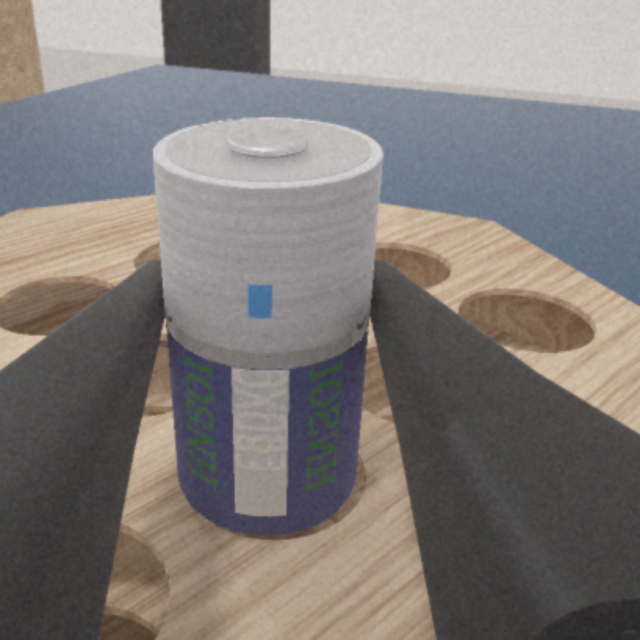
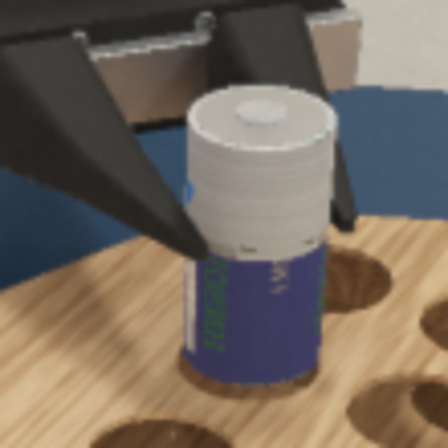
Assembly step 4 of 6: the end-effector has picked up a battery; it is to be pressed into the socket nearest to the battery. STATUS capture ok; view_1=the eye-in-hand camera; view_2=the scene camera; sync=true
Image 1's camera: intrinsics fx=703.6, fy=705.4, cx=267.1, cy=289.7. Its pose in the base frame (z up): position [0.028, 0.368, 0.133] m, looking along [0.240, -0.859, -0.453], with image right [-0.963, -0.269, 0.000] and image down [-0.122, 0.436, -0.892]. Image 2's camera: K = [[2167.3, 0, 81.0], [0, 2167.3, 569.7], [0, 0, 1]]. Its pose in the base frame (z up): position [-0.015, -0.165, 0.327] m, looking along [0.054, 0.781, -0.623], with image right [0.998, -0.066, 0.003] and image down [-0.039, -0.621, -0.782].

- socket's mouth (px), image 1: (273, 469)
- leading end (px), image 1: (267, 467)
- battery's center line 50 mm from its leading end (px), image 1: (267, 216)
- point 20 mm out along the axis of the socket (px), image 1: (274, 381)
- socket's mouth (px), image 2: (248, 361)
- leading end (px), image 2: (251, 350)
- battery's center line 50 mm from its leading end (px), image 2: (259, 161)
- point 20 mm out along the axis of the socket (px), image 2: (252, 289)
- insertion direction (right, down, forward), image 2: [0.00, 0.78, 0.62]
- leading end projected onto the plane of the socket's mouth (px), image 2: (250, 357)
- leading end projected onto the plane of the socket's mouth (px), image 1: (267, 475)
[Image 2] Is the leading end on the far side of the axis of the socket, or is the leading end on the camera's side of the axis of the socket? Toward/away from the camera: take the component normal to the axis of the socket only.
far side
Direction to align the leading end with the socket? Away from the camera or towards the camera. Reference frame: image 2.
towards
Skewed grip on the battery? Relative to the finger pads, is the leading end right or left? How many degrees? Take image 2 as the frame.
0°
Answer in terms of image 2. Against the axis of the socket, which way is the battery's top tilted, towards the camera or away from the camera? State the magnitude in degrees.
away, 1°
